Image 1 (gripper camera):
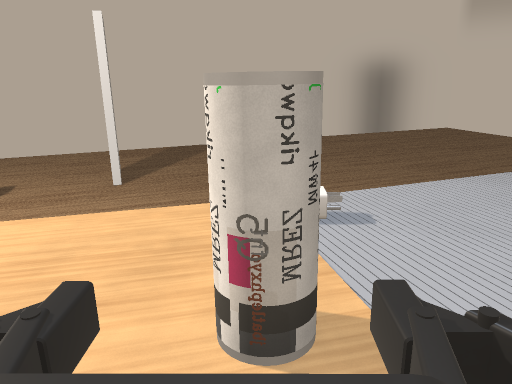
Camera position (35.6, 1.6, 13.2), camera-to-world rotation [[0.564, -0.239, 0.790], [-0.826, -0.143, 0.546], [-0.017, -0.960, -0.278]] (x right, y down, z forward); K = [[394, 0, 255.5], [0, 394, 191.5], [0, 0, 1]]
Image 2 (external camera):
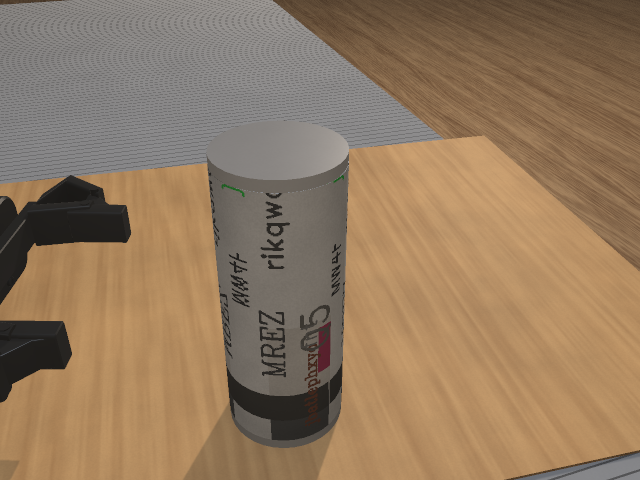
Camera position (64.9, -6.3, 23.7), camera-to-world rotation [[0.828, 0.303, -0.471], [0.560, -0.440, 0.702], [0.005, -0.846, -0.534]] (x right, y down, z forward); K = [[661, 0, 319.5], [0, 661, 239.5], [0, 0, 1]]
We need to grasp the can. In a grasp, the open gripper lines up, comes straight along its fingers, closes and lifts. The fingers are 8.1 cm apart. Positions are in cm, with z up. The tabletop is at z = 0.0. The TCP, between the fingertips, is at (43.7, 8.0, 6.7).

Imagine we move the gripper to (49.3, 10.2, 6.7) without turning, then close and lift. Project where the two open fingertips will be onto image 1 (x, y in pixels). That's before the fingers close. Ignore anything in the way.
(179, 232) and (364, 231)

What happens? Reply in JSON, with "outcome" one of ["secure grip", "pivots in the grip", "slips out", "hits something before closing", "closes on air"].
{"outcome": "slips out"}
